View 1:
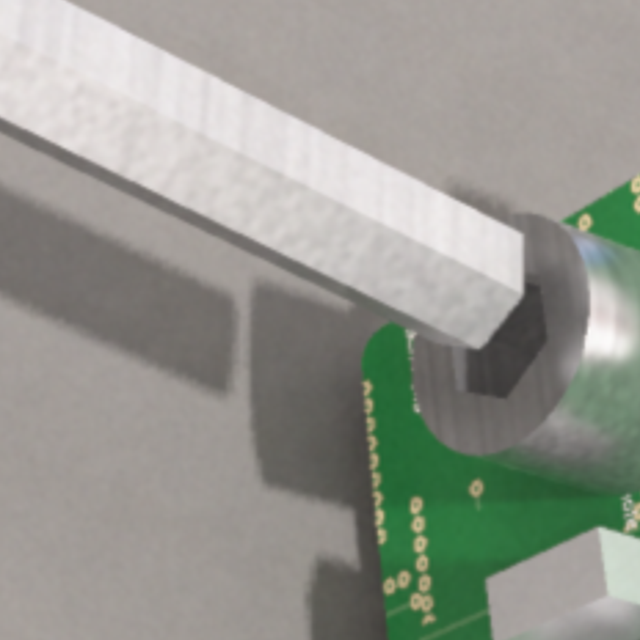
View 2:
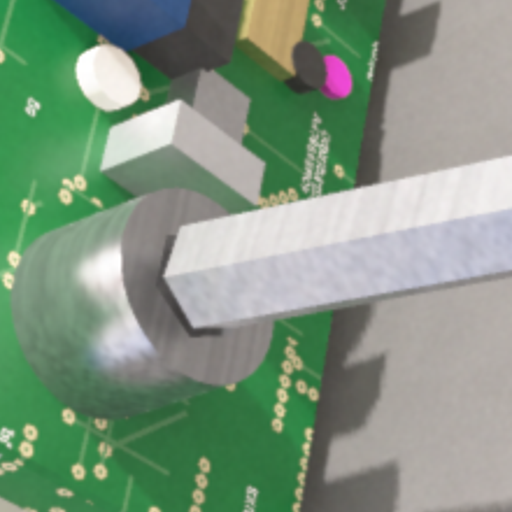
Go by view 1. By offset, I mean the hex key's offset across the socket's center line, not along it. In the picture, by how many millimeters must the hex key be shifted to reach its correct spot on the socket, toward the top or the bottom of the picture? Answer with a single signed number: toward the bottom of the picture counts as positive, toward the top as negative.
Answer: +2.3 mm

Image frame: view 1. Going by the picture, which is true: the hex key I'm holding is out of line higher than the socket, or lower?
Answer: higher

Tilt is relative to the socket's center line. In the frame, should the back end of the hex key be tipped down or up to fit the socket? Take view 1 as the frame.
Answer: down

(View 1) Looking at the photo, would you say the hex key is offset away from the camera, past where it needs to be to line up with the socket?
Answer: No

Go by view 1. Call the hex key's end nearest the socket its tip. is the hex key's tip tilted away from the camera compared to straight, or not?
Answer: no

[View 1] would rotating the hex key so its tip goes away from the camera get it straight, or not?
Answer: yes

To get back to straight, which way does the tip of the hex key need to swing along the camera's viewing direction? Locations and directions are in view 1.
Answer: Away from the camera
